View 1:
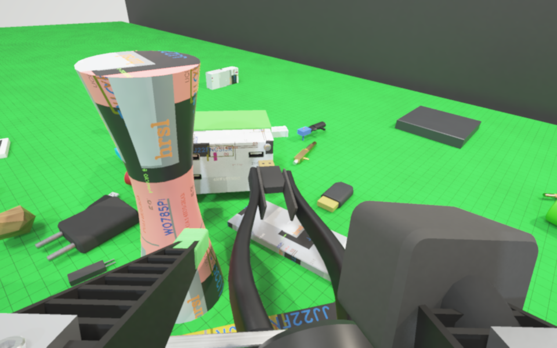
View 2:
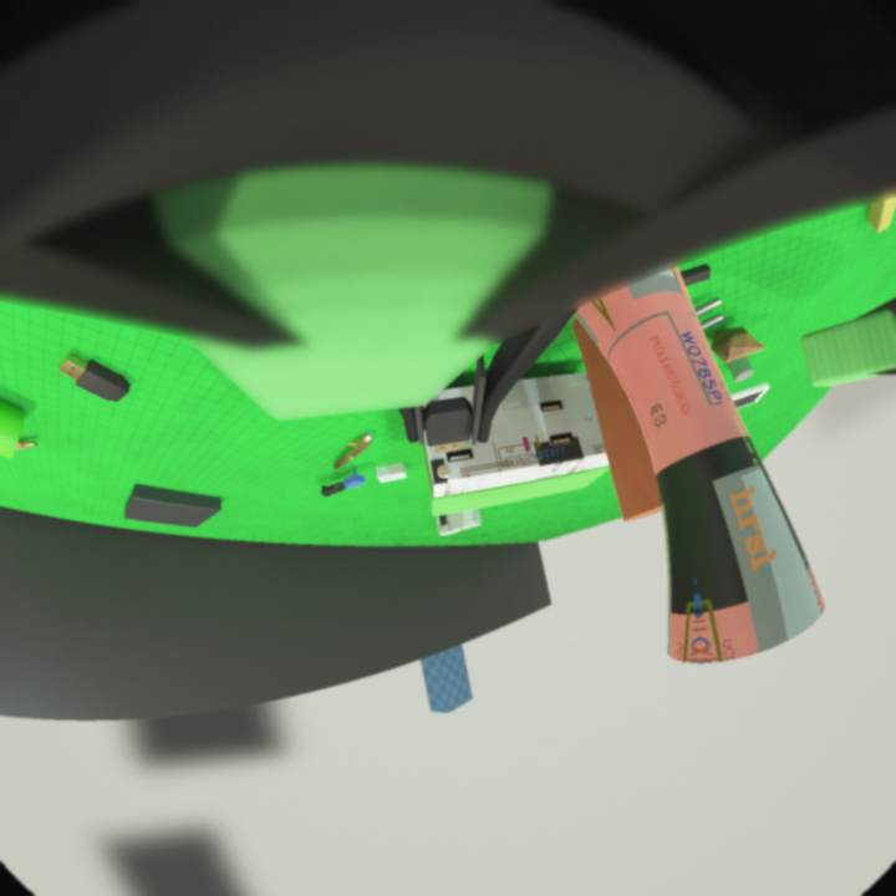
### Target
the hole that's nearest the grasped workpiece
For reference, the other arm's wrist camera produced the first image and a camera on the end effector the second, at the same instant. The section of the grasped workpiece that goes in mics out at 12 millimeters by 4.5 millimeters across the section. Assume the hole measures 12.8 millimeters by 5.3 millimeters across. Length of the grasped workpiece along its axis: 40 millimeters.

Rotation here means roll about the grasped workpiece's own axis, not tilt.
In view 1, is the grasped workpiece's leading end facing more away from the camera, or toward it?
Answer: Away
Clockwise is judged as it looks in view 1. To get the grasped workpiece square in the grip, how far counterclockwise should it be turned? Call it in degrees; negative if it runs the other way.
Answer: -10
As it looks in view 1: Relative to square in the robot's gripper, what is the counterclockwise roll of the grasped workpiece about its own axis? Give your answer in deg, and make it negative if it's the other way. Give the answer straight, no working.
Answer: +10
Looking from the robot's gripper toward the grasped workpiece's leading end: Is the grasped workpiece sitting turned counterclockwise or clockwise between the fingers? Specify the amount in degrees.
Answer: Counterclockwise, 10°
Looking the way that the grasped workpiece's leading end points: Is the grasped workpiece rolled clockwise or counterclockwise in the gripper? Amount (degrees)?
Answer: Counterclockwise, 10°
